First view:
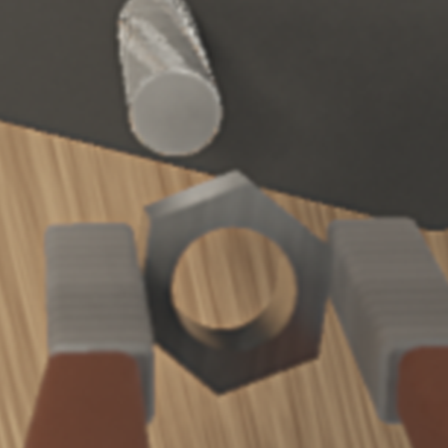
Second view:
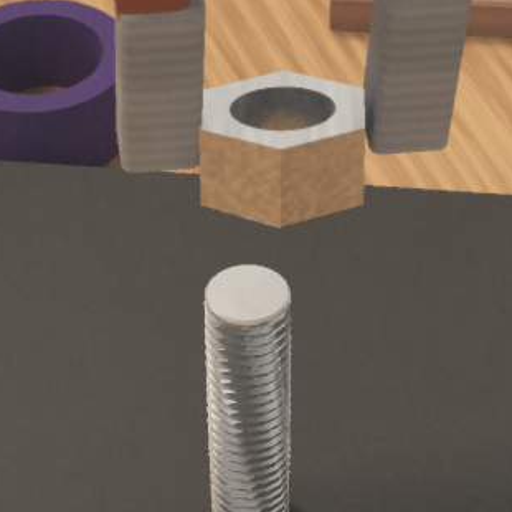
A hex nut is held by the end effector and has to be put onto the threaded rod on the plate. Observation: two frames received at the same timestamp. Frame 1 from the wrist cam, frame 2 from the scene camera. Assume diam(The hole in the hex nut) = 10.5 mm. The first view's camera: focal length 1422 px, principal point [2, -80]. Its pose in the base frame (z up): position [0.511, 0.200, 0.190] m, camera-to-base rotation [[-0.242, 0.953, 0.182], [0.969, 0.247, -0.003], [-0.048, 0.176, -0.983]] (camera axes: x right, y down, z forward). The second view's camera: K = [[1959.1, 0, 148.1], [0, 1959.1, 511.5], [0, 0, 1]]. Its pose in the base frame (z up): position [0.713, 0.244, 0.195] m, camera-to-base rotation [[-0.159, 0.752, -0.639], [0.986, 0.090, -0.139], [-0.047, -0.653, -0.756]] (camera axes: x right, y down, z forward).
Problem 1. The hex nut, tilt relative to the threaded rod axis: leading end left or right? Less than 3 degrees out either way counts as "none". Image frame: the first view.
Left

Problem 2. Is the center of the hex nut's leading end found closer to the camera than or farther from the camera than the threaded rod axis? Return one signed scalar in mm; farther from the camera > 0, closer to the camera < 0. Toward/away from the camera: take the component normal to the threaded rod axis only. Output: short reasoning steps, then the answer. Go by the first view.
The first view: leading end at [221, 270], threaded rod at [175, 113]
The second view: leading end at [282, 186], threaded rod at [247, 292]
Let g be the gap along the axis, d the offset away from the first view's camera, and s the offset to the right in the first view
s ≈ 0.8 mm
In the first view it looks 14.8 mm out along the axis: 0.31 g + 0.95 d - 0.01 s = 14.8
In the second view it looks 10.5 mm out along the axis: 0.73 g - 0.64 d + 0.24 s = 10.5
Solving: g = 21.6 mm, d = 8.5 mm
Final answer: 8.5

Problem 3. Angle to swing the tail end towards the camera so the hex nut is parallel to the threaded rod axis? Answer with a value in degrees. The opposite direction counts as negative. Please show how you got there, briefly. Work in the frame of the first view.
Leading end at [221, 270]
10 mm back along its center line: [236, 292]
If it were straight, that would be at [233, 319]
The difference has a component of 24.3 px closer to the camera
At about 11.08 px/mm, that's 24.3 / 11.08 = 2.2 mm
Its tail end leans asin(2.2 / 10) = 13° that way, so its leading end points farther from the camera
Final answer: -13

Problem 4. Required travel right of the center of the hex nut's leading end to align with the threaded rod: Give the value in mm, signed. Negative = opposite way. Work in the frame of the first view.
-0.8

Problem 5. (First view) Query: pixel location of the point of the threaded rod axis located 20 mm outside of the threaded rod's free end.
[191, 180]

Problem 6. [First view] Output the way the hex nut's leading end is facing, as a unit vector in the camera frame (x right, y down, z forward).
[0.02, 0.06, 1.00]

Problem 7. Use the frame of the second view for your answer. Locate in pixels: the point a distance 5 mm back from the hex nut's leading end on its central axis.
[282, 141]

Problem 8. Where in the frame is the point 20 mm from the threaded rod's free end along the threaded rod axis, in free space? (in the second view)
[245, 150]

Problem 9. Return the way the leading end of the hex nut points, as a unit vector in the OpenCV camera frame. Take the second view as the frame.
[0.04, 0.81, 0.58]

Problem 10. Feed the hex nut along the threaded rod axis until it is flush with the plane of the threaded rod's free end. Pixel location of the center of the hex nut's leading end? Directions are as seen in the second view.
[281, 339]

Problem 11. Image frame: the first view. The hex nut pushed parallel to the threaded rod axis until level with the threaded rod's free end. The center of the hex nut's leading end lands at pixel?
[200, 186]

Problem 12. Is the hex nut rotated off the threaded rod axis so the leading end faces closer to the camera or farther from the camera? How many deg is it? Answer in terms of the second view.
Closer, 14 degrees

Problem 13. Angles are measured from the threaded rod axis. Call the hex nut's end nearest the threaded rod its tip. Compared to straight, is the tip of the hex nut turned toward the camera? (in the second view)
Yes
